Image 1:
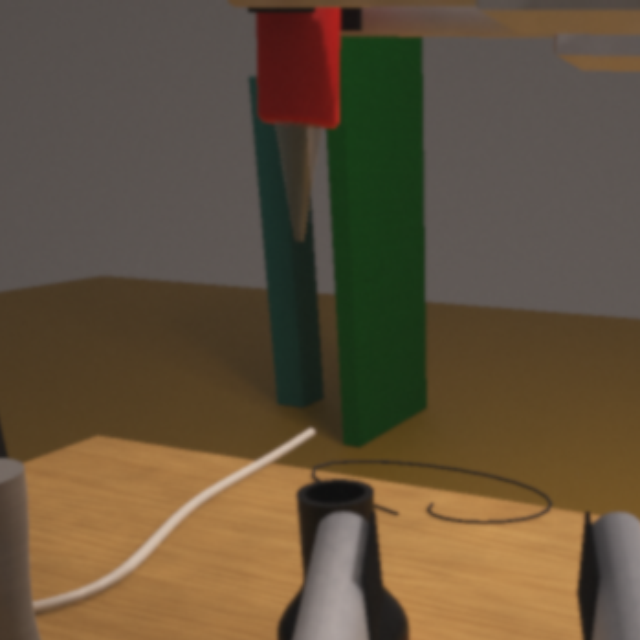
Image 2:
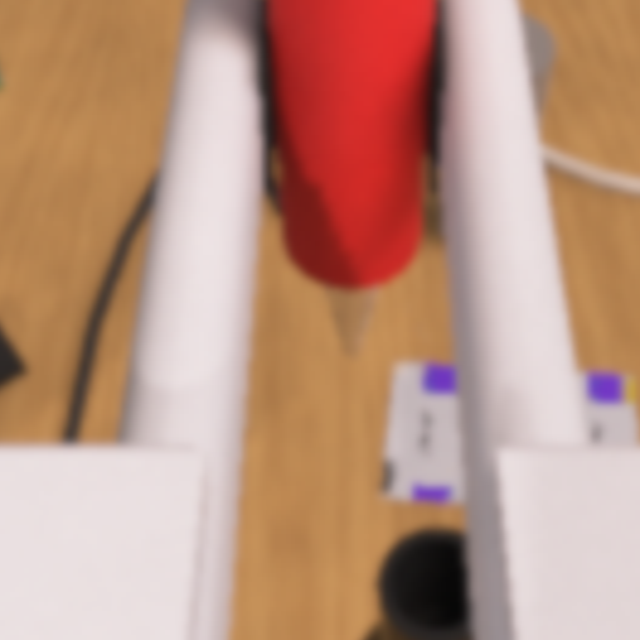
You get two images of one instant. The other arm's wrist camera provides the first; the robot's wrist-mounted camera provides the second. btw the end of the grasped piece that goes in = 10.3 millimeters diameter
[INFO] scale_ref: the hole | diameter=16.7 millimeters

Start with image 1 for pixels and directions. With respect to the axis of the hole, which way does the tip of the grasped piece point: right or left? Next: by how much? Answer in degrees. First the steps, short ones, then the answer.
Tip at (299, 240)
30 mm back along its center line: (298, 96)
If it were straight, that would be at (288, 95)
The difference has a component of 9.8 px right
At about 4.64 px/mm, that's 9.8 / 4.64 = 2.1 mm
Its top leans asin(2.1 / 30) = 4° that way, so its tip points left
So: left, 4°
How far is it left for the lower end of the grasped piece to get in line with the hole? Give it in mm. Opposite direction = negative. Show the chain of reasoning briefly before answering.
Tip at (299, 240), hole at (335, 492)
Gap along the axis ≈ 66.7 mm
Pushed straight in, it lands at (317, 505)
Its miss has a component of 18.2 px left
Scale that way ≈ 3.73 px/mm
Offset = 18.2 / 3.73 = 4.9 mm
So: -4.9
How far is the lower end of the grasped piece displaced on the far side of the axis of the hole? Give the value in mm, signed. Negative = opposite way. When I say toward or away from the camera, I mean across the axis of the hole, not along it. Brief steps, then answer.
Image 1: tip at (299, 240), hole at (335, 492)
Image 2: tip at (351, 353), hole at (438, 583)
Let g be the gap along the axis, d the offset away from image 1's camera, and s the offset to the right in image 1
s ≈ -4.9 mm
In image 1 it looks 59.0 mm out along the axis: 0.93 g + 0.36 d = 59.0
In image 2 it looks -10.3 mm across the axis (right is positive): 0.83 d + 0.56 s = -10.3
Solving: g = 67.0 mm, d = -9.1 mm
So: -9.1
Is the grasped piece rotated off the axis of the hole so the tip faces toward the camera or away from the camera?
toward
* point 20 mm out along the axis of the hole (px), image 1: (331, 422)
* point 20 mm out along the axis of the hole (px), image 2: (434, 521)
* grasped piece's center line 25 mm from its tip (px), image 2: (351, 237)
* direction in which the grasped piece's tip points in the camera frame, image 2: [0.00, 0.76, 0.65]
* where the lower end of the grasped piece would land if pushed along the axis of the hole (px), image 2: (378, 591)
